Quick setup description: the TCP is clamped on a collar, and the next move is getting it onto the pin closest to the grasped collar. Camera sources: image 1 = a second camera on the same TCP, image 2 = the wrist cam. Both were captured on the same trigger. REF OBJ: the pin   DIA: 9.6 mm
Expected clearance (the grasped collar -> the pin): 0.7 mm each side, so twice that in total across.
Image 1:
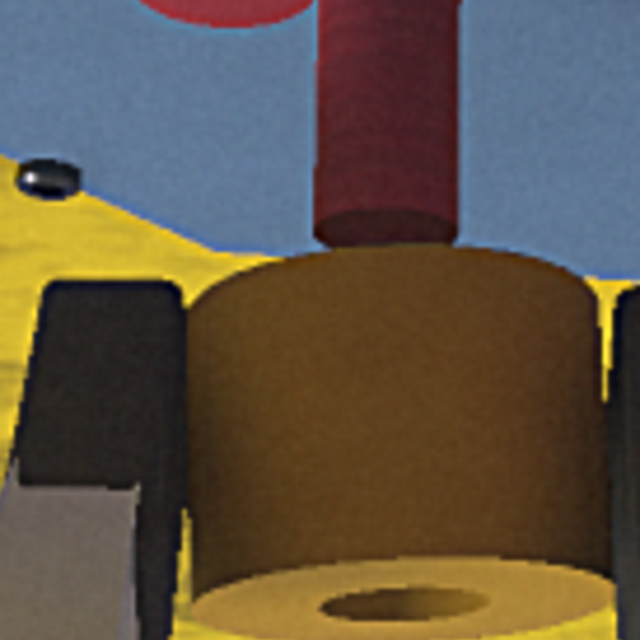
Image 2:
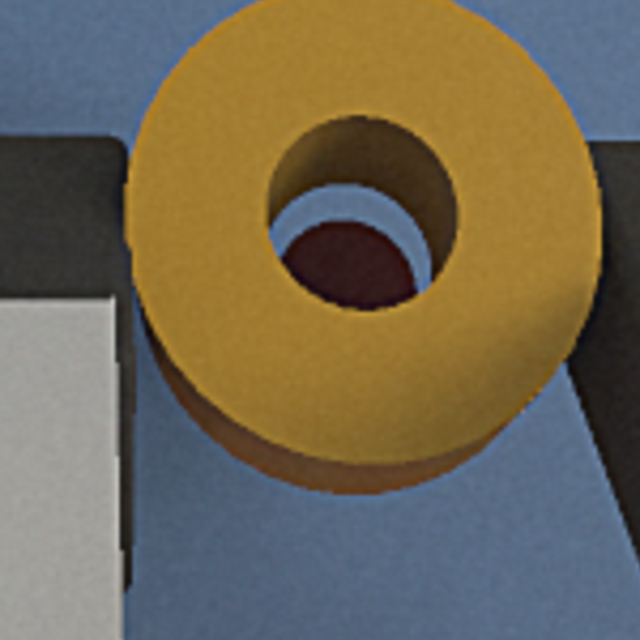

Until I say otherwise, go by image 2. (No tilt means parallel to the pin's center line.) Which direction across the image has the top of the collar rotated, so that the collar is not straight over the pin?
Left

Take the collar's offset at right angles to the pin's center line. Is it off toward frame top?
Yes

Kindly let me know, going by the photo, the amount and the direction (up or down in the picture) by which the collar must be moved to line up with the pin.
Down, 0.7 mm
